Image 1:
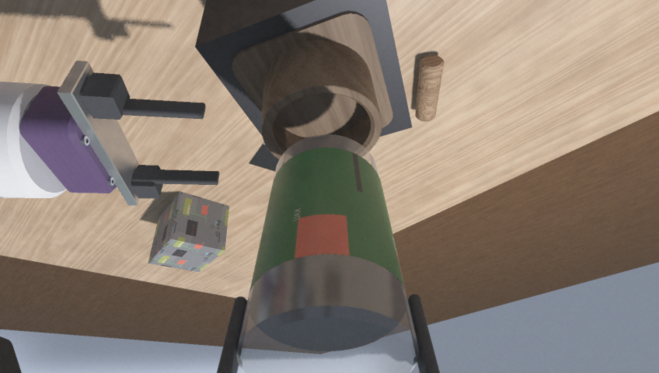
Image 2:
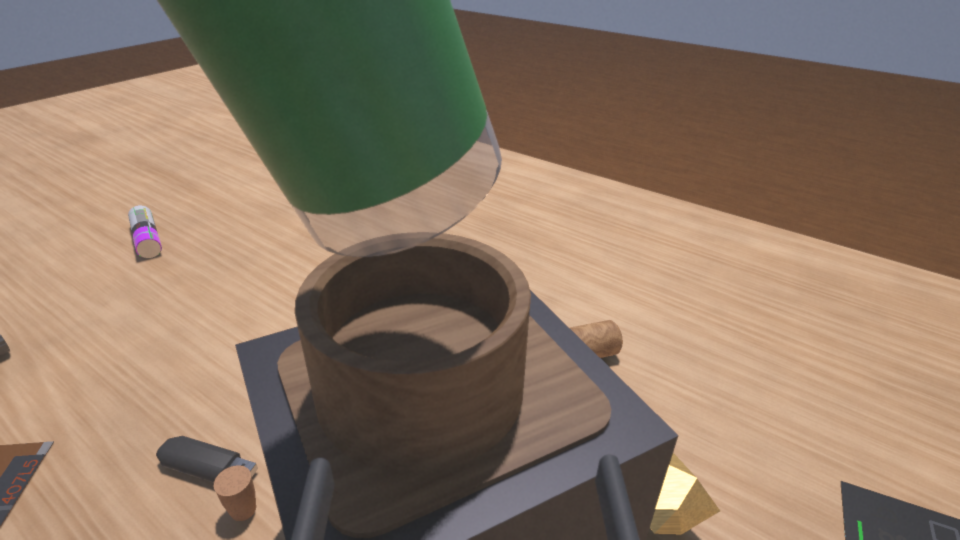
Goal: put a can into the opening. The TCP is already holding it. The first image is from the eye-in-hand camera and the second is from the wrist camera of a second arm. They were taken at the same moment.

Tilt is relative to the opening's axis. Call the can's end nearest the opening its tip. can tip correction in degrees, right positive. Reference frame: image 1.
-3.0
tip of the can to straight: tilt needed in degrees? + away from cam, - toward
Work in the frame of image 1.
-19.5°
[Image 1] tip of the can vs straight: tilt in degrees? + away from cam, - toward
+19.5°
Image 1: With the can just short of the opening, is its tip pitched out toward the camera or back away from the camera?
Back away from the camera
